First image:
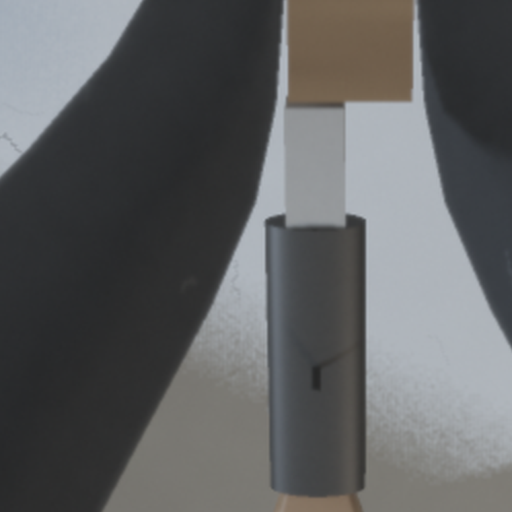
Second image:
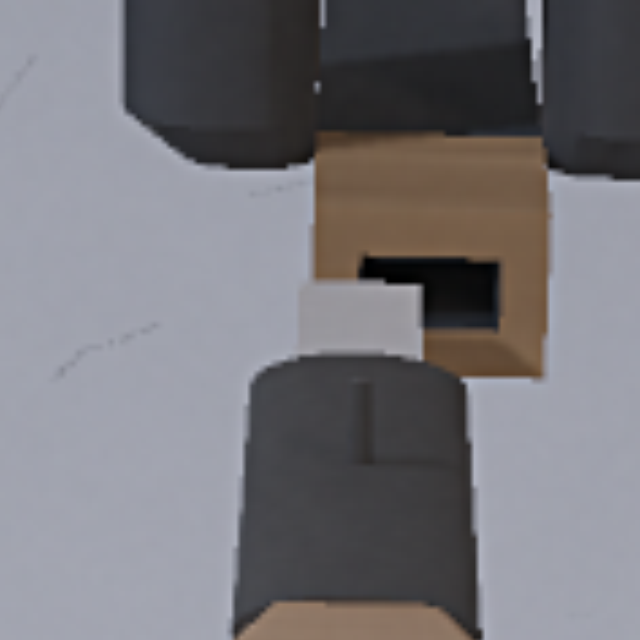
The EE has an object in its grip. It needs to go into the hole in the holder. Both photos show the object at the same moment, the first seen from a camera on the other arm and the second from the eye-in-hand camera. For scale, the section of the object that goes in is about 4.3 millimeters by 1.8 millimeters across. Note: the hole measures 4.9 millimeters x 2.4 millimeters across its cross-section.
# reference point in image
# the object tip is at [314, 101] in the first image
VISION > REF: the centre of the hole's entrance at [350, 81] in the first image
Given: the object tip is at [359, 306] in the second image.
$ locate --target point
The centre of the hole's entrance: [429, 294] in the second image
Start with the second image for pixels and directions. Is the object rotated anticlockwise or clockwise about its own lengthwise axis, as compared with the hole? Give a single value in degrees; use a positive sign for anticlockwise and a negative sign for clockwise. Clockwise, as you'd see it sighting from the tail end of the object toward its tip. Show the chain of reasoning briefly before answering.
Across its tip, its midline runs from [299, 304] to [419, 307]
Matched to the hole, that would run from [299, 304] to [419, 307]
So it's rolled about 0°
Answer: 0
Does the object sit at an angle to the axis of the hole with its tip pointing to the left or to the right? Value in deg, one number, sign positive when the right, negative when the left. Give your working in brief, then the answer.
Tip at [359, 306]
30 mm back along its center line: [356, 593]
If it were straight, that would be at [356, 590]
The difference has a component of 0.1 px to the left
At about 33.3 px/mm, that's 0.1 / 33.3 = 0.0 mm
Its tail end leans asin(0.0 / 30) = 0° that way
Answer: 0
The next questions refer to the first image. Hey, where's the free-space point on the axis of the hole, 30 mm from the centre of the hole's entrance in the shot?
[350, 431]
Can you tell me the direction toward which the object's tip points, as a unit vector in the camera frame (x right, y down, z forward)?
[0.00, -0.91, -0.41]
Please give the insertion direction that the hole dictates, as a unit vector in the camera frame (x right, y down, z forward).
[0.00, -0.91, -0.40]
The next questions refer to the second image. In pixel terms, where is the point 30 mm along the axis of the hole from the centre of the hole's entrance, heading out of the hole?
[440, 573]
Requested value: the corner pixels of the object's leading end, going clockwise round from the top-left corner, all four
[300, 279], [420, 282], [418, 332], [298, 329]
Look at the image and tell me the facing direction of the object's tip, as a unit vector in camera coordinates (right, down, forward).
[0.01, -0.41, 0.91]
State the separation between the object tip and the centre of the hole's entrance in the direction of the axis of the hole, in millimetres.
1.6 mm
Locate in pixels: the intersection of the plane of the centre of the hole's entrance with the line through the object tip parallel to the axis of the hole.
[359, 293]
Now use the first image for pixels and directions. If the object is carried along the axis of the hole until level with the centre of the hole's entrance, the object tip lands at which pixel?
[314, 81]
